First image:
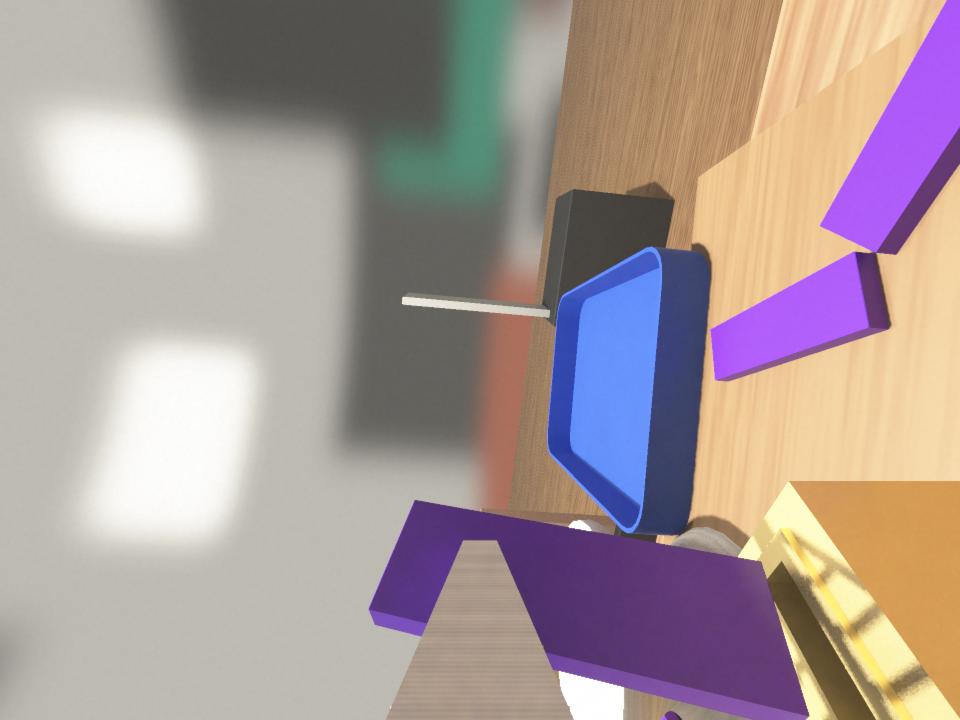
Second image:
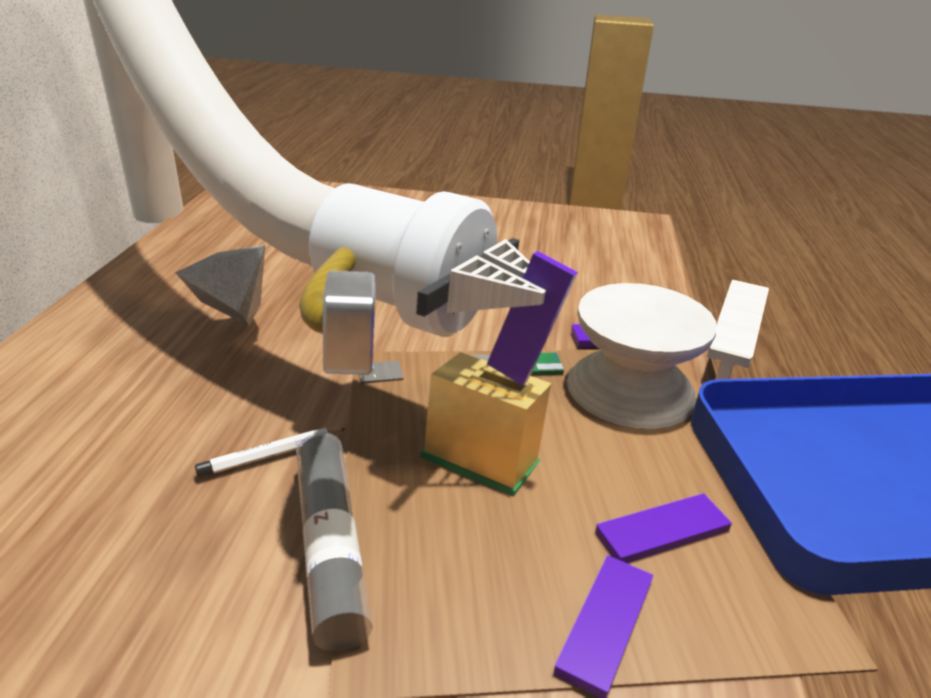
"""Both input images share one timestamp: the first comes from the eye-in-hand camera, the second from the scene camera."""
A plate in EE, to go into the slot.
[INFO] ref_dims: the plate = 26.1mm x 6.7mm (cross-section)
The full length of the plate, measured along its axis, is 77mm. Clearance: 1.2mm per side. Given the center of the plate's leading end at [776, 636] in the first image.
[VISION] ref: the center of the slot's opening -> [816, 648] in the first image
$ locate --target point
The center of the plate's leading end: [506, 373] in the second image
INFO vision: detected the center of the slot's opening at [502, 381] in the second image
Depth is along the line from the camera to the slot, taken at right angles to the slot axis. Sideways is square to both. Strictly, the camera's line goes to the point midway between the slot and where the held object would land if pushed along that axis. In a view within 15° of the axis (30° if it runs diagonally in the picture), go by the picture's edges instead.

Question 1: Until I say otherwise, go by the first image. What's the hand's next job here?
Swing the plate's tail end 11.5° toward the bottom of the picture and 7.3° toward the viewer, pivoting on its tip. Shift the plate 1.9 mm toward the bottom of the picture and 0.9 mm toward the viewer. Then guide it straight in.
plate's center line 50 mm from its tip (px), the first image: [512, 581]
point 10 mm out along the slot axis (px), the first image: [761, 648]
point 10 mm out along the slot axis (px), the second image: [504, 366]
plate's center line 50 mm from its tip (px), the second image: [537, 303]
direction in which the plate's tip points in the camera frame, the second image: [-0.32, 0.81, 0.50]
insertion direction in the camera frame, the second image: [-0.10, 0.88, 0.46]
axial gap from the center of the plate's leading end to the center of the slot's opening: 6.0 mm
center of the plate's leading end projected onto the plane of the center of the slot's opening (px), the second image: [505, 382]
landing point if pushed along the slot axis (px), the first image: [808, 636]
